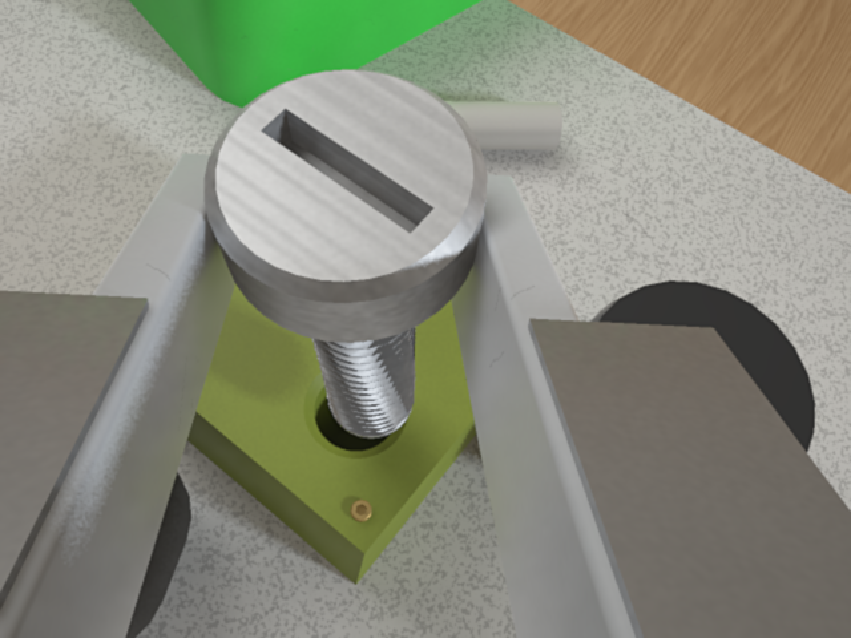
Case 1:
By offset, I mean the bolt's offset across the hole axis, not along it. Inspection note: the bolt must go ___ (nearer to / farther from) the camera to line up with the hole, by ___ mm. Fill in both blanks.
Farther from, 2 mm
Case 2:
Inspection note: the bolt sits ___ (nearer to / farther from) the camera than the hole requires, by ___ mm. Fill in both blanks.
Nearer to, 2 mm
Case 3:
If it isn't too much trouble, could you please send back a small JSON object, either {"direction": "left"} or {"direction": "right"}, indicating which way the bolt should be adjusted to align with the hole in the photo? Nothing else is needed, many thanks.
{"direction": "left"}
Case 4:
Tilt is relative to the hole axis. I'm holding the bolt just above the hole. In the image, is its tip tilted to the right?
Yes
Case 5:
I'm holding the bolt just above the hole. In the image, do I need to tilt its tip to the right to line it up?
No
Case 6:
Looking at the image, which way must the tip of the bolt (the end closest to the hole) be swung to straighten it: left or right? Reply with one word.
left
